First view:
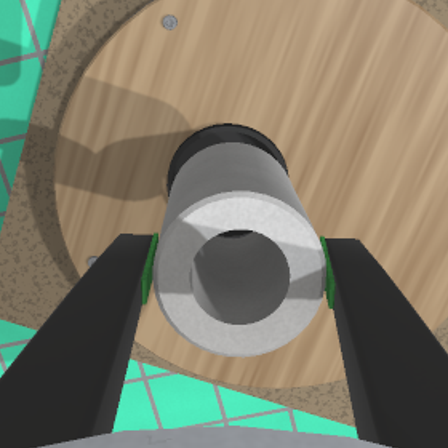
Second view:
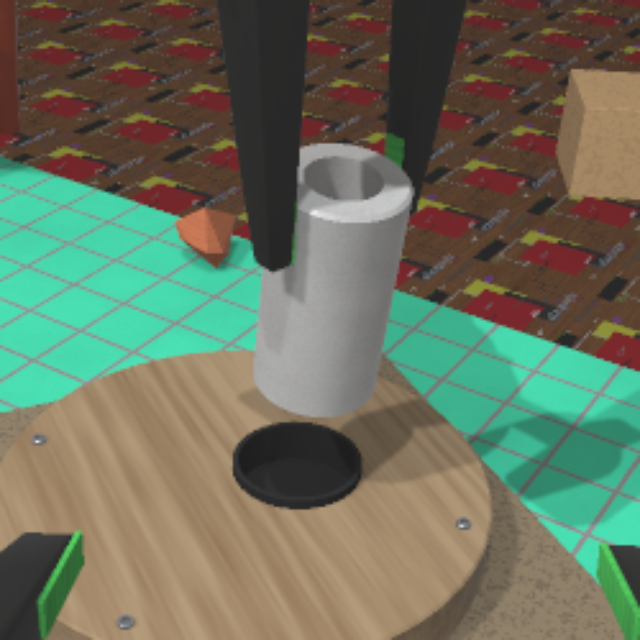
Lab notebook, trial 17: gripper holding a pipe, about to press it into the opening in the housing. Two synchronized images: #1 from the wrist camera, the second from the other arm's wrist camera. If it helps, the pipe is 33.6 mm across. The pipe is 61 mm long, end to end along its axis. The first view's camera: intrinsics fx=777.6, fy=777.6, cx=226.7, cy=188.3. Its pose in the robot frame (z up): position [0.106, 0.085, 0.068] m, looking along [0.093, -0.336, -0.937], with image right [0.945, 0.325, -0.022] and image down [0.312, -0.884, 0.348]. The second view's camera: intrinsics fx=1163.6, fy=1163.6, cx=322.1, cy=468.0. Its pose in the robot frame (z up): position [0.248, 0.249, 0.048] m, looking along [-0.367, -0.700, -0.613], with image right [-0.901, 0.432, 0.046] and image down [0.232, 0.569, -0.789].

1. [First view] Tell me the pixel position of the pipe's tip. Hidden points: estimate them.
(231,204)
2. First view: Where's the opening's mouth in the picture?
(227,185)
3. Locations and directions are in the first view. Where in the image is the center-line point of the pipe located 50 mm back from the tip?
(238,260)
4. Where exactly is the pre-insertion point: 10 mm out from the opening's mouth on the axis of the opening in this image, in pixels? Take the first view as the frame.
(227,196)
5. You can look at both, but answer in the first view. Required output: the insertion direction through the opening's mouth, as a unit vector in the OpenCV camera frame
[0.02, -0.35, 0.94]
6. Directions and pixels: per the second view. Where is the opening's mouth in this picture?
(297,459)
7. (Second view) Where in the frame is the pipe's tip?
(314,375)
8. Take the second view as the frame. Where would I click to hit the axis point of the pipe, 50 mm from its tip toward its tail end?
(337,219)
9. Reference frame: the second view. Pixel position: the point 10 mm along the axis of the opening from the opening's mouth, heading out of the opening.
(298,432)
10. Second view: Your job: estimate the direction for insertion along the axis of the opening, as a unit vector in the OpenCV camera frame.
[-0.05, 0.79, 0.61]
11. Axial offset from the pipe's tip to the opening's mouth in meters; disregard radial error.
0.034 m
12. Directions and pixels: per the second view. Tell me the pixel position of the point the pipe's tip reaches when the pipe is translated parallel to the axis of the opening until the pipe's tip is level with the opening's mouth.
(309,473)
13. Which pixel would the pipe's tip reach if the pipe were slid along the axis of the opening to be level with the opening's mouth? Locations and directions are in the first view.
(233,164)
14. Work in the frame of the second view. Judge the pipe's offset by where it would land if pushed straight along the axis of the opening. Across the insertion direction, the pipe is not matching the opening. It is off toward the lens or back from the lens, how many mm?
Toward the lens, 6 mm.
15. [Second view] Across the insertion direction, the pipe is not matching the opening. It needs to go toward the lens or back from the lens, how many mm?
Back from the lens, 6 mm.
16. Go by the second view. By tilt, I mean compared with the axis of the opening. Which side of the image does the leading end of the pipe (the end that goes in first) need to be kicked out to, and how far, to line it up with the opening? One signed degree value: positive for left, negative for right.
-4°
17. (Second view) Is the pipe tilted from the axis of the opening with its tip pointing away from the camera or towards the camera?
Away
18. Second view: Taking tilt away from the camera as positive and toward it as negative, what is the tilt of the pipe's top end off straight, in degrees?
-7°
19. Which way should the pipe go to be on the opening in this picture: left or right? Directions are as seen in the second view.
left
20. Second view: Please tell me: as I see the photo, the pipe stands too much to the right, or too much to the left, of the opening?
Too much to the right
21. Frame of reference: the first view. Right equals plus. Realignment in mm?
-1 mm
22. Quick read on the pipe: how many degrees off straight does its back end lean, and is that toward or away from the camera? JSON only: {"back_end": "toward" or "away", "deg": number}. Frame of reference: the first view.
{"back_end": "toward", "deg": 8}
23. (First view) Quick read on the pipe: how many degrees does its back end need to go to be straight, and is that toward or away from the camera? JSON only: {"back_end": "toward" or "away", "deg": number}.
{"back_end": "away", "deg": 8}
